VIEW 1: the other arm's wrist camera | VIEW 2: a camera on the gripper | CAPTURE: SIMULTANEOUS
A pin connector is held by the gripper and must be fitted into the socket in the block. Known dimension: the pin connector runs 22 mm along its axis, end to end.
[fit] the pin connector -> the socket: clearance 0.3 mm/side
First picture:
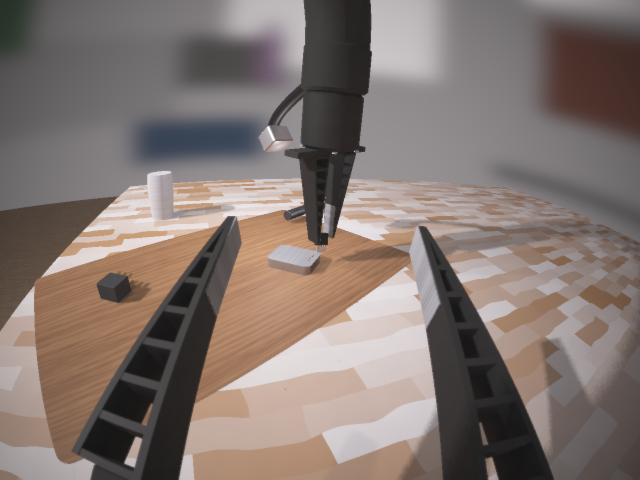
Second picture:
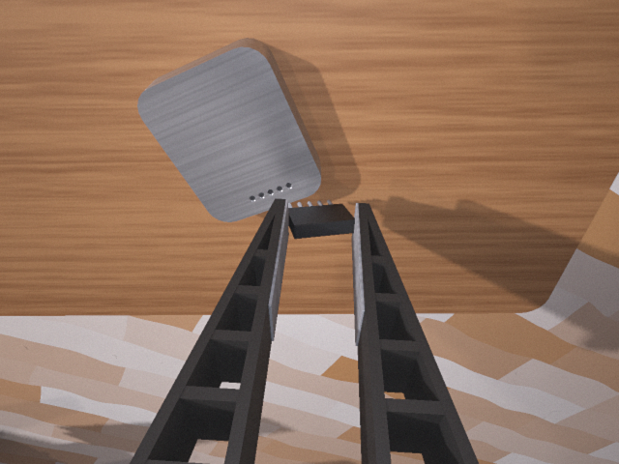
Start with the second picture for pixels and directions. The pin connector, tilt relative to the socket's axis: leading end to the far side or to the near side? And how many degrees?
Far side, 15°

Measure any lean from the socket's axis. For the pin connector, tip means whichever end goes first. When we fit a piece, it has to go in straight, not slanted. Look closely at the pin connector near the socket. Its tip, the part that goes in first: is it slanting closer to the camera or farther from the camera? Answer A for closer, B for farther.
B

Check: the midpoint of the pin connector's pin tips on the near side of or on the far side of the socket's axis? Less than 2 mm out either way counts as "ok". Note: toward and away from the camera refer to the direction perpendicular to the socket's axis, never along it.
ok

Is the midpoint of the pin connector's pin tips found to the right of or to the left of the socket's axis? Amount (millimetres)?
Right, 13.6 mm

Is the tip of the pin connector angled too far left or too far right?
Too far left

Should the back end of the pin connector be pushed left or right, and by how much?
Left, 11°

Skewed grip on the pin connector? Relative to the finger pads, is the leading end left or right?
Left

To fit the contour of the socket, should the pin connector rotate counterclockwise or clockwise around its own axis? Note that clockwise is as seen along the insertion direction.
Counterclockwise

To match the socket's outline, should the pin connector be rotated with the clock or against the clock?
against
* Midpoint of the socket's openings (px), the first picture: (311, 257)
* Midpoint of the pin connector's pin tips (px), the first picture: (320, 252)
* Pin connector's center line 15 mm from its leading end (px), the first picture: (321, 239)
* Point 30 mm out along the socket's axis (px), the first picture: (312, 232)
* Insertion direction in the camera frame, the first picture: [-0.07, 0.92, 0.38]
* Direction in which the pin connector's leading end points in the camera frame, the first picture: [-0.04, 1.00, 0.06]
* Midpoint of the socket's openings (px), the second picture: (270, 192)
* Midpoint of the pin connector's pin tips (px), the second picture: (309, 203)
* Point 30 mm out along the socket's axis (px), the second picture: (261, 250)
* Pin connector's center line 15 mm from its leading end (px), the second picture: (319, 220)
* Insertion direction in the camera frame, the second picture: [0.00, -0.62, 0.78]
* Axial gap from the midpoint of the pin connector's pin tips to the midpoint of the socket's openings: 3.4 mm
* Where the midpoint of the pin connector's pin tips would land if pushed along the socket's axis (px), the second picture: (309, 197)
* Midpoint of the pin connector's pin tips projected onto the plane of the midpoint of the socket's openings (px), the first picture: (320, 254)

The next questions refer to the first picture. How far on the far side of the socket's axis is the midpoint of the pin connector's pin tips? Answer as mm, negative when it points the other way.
8.8

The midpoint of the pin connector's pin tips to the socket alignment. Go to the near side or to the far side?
Near side
